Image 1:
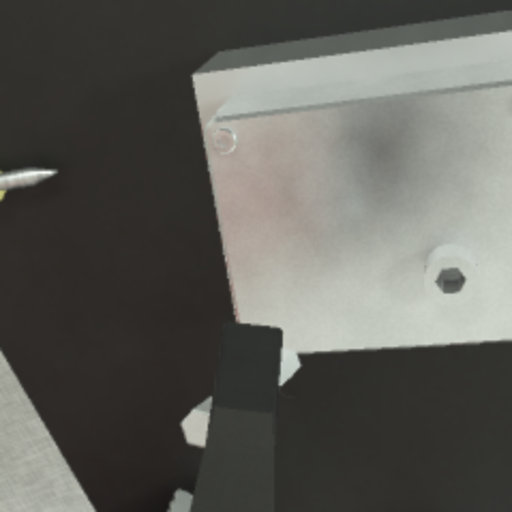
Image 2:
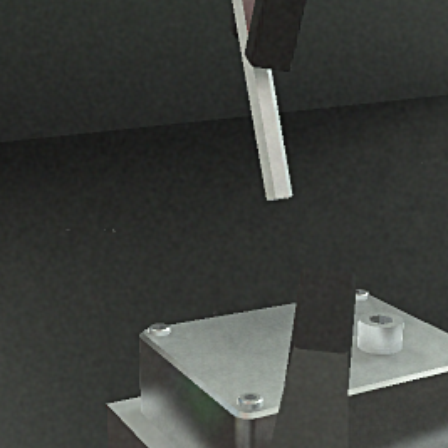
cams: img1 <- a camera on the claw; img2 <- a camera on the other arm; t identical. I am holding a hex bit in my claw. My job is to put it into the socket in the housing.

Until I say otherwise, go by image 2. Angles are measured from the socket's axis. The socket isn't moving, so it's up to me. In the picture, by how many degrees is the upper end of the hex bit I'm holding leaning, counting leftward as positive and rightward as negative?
12°
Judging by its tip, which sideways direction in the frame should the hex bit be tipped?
Left
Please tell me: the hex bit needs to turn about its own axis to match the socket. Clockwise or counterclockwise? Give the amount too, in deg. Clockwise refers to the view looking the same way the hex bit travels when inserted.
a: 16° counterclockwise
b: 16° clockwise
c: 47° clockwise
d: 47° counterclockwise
a
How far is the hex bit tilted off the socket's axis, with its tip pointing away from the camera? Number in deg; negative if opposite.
-12
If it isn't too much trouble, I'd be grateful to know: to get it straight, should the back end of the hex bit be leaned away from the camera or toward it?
Toward
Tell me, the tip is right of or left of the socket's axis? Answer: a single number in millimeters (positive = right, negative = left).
-28.6
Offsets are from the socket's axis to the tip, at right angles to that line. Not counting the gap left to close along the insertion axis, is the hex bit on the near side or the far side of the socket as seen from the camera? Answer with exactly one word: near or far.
near
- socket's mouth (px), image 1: (450, 280)
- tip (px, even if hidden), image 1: (286, 361)
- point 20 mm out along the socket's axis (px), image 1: (450, 314)
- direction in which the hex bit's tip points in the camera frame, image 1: [0.28, -0.19, 0.94]
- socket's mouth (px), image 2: (381, 319)
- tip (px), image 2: (279, 199)
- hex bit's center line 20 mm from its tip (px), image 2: (266, 120)
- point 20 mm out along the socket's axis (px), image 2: (385, 252)
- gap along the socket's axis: 38.4 mm
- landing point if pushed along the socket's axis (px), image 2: (276, 340)
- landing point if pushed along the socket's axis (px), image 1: (308, 292)
